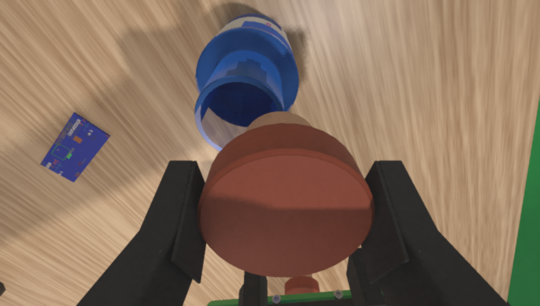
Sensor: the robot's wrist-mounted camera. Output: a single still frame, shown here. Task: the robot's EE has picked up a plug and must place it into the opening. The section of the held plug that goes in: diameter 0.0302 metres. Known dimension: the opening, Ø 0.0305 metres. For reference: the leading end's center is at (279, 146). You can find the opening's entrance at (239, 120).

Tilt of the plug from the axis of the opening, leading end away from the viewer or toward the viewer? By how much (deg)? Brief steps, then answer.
Leading end at (279, 146)
30 mm back along its center line: (283, 204)
If it were straight, that would be at (283, 207)
The difference has a component of 3.8 px toward the viewer
At about 2.69 px/mm, that's 3.8 / 2.69 = 1.4 mm
Its tail end leans asin(1.4 / 30) = 3° that way, so its leading end points away from the viewer
=> 3 degrees away
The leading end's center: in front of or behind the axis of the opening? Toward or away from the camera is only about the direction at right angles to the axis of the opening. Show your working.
Leading end at (279, 146), opening at (239, 120)
Gap along the axis ≈ 10.6 mm
Pushed straight in, it lands at (278, 132)
Its miss has a component of 9.0 px away from the viewer
Scale that way ≈ 2.24 px/mm
Offset = 9.0 / 2.24 = 4.0 mm
=> Behind
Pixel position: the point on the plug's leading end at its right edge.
(317, 149)
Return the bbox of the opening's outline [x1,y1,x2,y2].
[200, 81, 279, 152]
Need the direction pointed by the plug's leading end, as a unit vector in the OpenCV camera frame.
[0.00, -0.52, 0.85]
